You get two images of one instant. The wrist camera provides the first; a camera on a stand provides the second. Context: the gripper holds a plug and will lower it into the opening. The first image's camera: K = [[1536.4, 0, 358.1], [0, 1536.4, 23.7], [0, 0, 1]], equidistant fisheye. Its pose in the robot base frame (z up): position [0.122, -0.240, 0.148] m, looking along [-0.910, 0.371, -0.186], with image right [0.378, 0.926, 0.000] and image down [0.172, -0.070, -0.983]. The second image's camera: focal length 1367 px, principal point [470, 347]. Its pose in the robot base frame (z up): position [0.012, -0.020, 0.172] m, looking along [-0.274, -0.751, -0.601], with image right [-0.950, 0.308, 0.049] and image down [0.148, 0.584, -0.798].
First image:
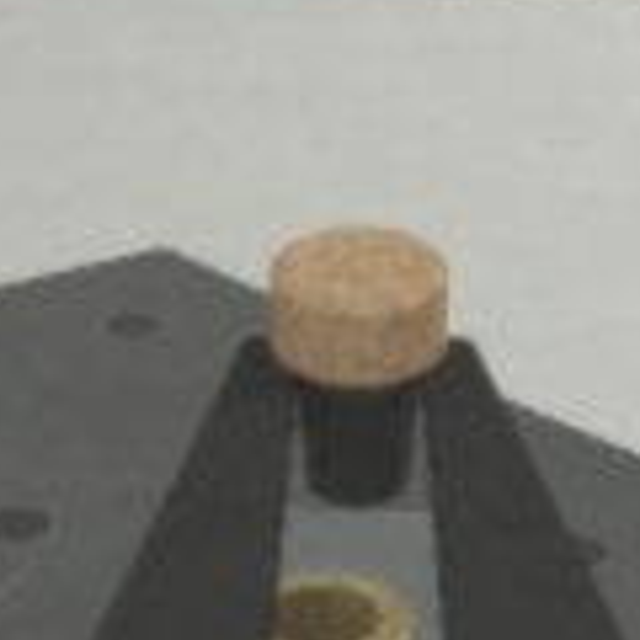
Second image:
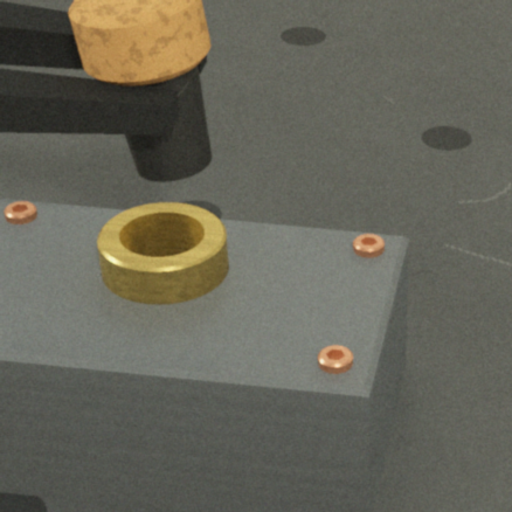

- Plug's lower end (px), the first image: [357, 477]
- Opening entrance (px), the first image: [322, 616]
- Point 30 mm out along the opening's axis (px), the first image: [319, 345]
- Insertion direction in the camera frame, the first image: [0.00, 0.98, 0.19]
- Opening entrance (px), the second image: [162, 234]
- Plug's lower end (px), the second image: [174, 163]
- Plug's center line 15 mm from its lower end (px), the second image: [149, 62]
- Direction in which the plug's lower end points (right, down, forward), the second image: [0.09, 0.80, 0.60]
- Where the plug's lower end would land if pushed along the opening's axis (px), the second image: [182, 249]
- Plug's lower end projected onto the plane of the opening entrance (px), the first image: [357, 596]
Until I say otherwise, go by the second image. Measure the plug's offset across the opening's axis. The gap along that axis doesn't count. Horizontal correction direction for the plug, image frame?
left
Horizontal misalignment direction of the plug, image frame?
right
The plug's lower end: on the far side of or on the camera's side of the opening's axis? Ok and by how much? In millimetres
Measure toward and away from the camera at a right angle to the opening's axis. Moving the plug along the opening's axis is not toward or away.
4.6 mm to the camera's side
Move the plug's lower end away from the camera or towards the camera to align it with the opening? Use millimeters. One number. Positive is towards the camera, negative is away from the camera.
-4.6
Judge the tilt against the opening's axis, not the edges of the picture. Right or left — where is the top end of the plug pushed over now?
It is pushed over to the left.
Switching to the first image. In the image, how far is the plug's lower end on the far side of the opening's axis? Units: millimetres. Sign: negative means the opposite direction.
3.8
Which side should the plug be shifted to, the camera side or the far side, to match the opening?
The camera side, 3.8 mm.
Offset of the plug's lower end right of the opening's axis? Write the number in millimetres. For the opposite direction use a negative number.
3.6
